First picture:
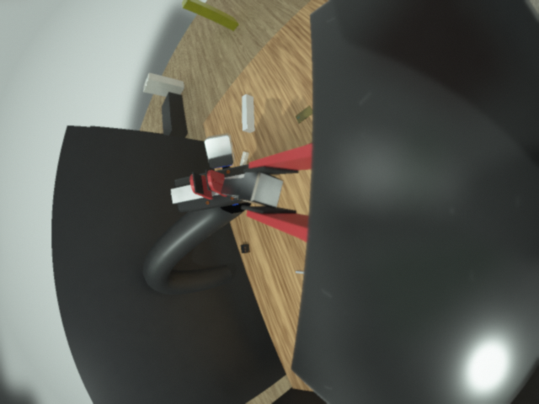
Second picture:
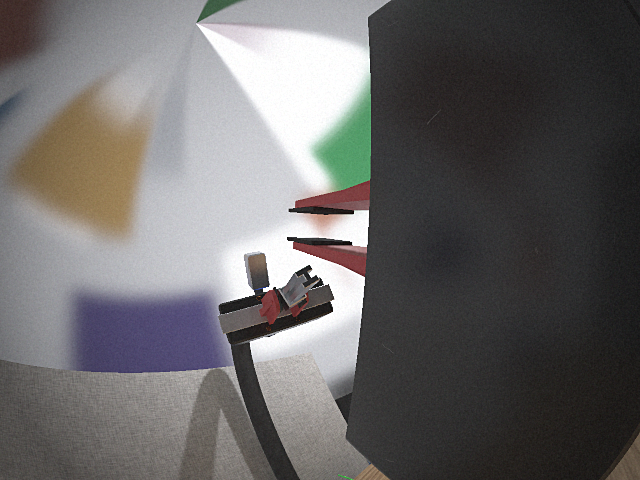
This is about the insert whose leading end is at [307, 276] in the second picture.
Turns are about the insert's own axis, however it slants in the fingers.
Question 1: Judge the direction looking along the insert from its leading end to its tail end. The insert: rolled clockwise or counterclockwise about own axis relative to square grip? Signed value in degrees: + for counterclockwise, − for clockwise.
14
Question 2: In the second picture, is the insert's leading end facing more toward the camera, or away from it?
Toward
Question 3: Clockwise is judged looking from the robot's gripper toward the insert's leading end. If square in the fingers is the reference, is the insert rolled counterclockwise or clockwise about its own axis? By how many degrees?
14° clockwise
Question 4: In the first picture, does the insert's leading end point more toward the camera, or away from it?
Away
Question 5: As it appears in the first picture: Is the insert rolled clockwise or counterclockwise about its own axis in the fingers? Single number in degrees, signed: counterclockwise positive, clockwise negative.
-14
